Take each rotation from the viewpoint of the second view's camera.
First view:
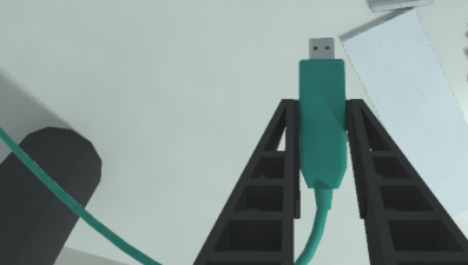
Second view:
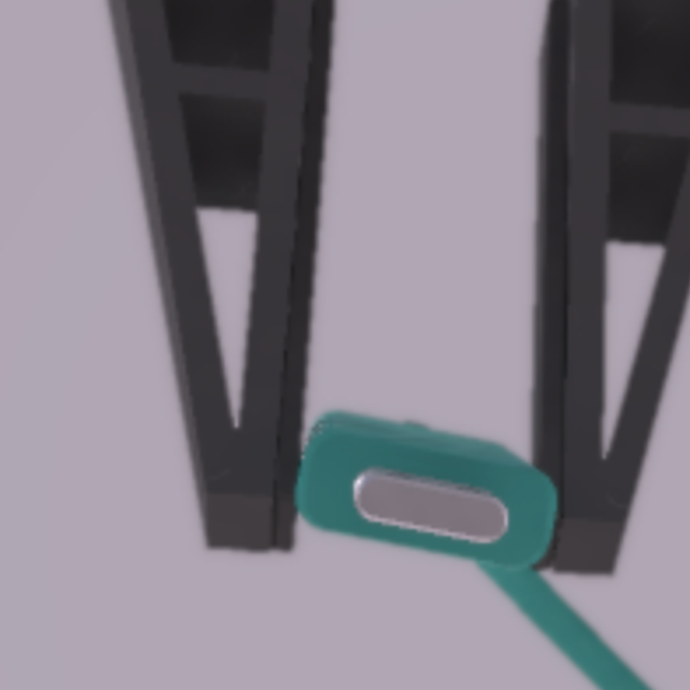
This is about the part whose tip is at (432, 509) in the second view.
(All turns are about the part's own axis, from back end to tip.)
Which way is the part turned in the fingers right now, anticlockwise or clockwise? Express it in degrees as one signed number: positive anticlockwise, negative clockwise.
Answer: -7

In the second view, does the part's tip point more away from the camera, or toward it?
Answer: toward
